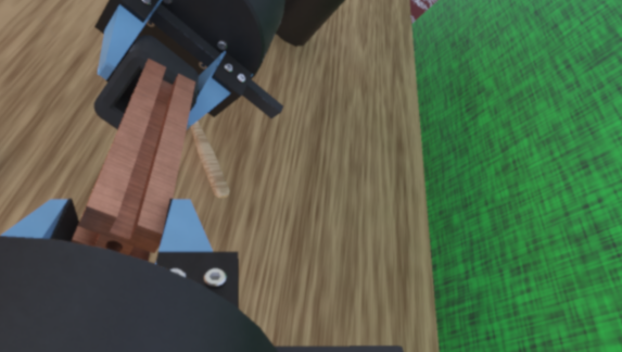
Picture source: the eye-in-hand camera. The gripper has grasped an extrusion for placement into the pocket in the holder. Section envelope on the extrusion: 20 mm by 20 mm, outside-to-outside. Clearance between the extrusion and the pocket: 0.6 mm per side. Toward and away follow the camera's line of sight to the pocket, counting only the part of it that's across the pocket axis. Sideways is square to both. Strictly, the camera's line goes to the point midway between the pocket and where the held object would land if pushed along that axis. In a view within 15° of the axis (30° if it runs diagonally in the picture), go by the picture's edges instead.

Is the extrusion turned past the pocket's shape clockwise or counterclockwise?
counterclockwise
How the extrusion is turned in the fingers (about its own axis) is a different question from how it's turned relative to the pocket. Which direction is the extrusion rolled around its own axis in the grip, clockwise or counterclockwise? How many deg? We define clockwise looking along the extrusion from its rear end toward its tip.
29° clockwise
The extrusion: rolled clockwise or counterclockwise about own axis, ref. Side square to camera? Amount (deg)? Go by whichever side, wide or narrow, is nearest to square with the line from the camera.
7° clockwise
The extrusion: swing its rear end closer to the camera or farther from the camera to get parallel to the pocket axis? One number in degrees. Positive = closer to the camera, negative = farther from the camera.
9
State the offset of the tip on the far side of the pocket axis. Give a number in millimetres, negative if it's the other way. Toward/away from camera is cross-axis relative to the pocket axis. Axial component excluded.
-12
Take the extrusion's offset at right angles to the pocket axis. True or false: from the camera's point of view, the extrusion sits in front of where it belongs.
True
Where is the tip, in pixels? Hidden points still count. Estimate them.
(162, 90)
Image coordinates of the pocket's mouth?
(147, 103)
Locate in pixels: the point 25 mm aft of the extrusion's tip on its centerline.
(152, 122)
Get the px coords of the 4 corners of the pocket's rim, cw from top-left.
(140, 69), (181, 100), (153, 135), (113, 107)
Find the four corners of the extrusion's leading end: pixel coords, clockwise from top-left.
(148, 58), (195, 82), (175, 120), (130, 99)
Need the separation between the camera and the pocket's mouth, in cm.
20.6 cm
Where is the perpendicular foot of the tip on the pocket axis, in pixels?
(143, 112)
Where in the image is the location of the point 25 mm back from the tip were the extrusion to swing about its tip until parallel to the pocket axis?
(155, 112)
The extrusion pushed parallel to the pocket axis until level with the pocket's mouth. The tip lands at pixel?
(165, 82)
